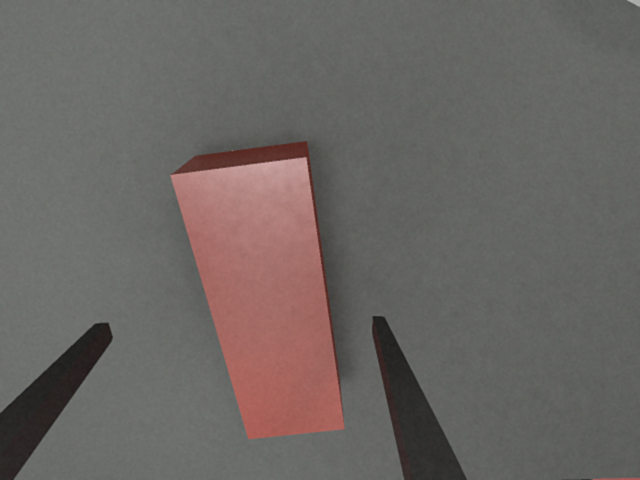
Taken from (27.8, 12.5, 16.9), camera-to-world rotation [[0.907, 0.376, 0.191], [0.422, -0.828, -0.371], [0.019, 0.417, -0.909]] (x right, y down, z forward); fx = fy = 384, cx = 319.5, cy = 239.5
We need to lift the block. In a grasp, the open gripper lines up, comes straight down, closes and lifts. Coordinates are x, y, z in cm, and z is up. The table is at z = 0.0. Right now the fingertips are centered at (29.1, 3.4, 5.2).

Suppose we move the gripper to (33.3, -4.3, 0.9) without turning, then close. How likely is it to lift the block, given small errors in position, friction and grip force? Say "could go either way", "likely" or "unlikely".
could go either way

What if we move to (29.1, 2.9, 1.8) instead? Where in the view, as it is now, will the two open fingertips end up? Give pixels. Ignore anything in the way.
(144, 289) and (357, 284)

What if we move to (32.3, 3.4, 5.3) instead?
(193, 359) and (445, 353)

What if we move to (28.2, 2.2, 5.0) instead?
(81, 341) and (335, 335)

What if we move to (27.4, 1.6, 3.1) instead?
(85, 315) and (311, 310)

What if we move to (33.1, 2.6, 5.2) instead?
(206, 377) and (449, 371)

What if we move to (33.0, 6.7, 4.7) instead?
(242, 289) and (503, 283)
